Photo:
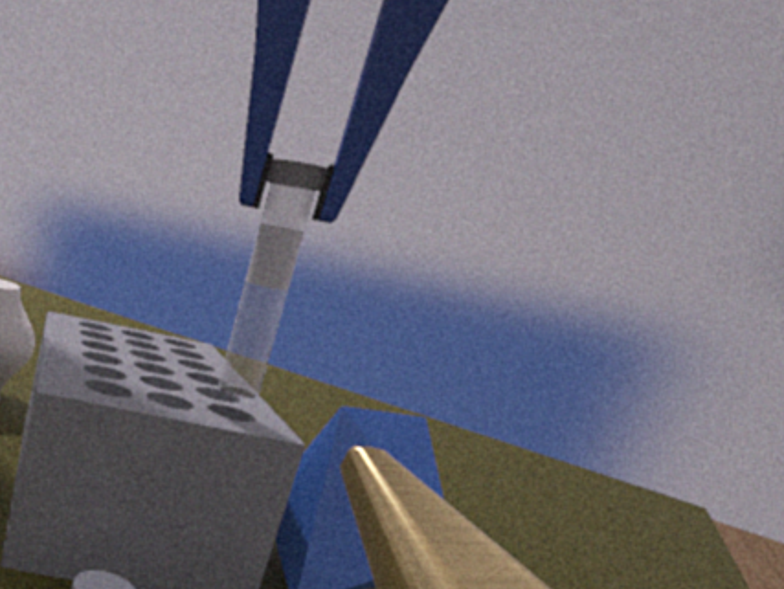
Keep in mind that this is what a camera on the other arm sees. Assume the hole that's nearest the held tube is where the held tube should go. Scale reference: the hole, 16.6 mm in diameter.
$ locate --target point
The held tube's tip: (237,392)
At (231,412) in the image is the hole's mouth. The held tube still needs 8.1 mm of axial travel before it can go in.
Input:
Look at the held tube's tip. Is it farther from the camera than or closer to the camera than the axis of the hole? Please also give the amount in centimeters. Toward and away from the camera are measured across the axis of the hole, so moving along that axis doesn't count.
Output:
Can't tell exactly from this view: probably between 1.00 cm closer and 0.10 cm farther. A closer look or another angle would help.
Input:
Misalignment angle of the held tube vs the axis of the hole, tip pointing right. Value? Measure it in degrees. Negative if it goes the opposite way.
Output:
+1
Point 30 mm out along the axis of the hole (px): (256,326)
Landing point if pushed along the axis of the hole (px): (231,414)
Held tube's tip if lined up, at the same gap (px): (238,390)
